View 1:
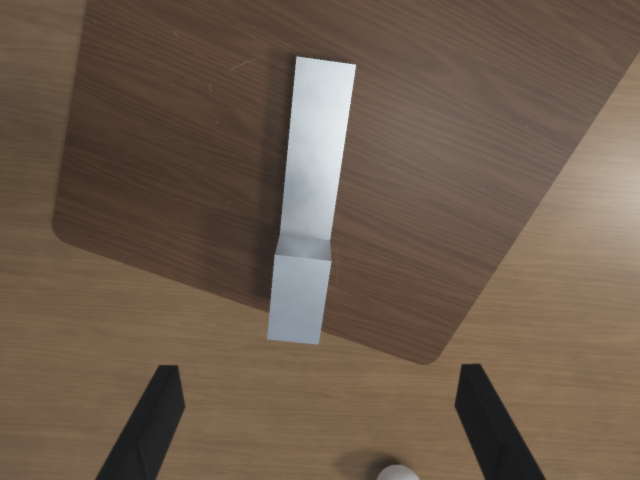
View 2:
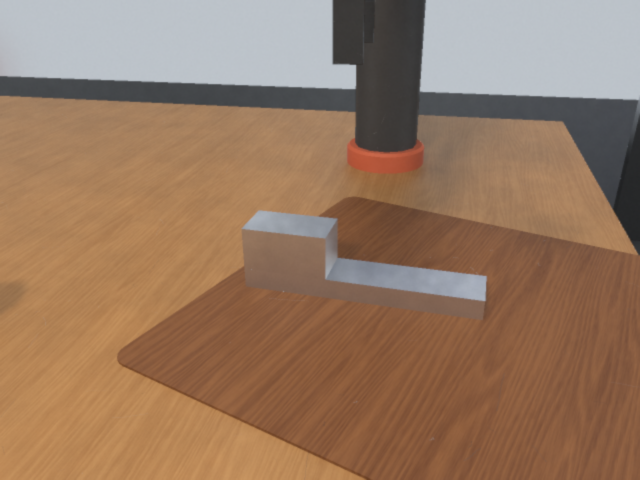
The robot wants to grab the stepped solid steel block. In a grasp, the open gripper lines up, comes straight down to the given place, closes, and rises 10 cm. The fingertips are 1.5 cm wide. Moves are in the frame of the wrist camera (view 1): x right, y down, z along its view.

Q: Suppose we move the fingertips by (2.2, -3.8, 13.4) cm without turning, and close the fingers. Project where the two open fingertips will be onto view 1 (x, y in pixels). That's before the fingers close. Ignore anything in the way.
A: (291, 246) and (416, 245)

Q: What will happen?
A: A finger hits the stepped solid steel block on the way in.
